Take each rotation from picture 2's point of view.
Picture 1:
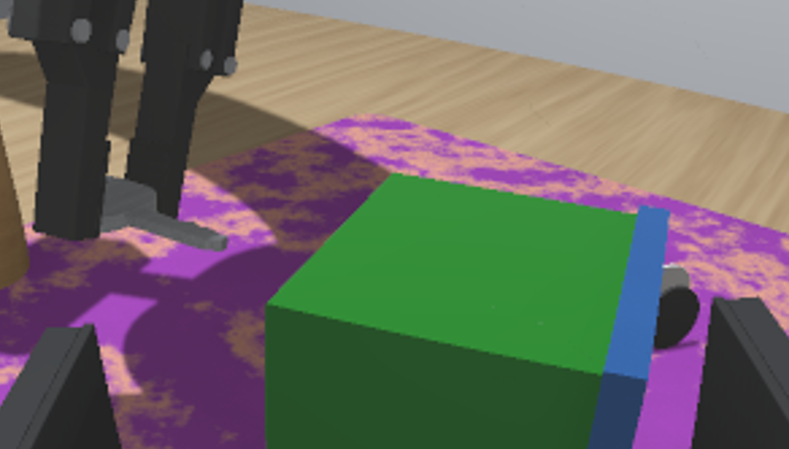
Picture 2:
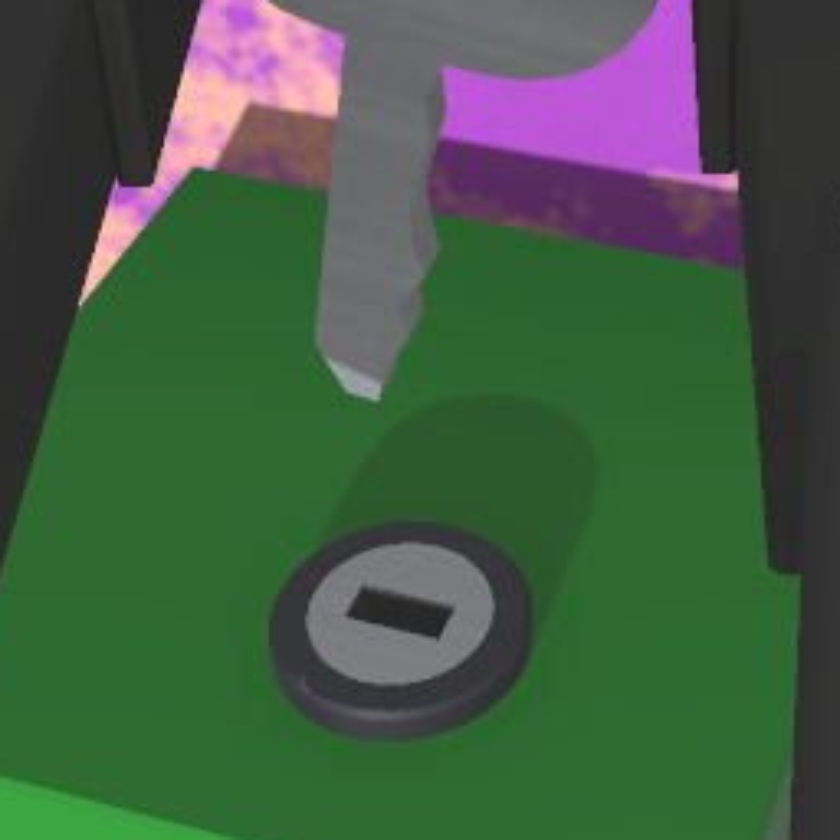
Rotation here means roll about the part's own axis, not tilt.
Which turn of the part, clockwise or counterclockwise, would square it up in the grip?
counterclockwise
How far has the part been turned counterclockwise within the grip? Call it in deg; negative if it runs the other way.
-16
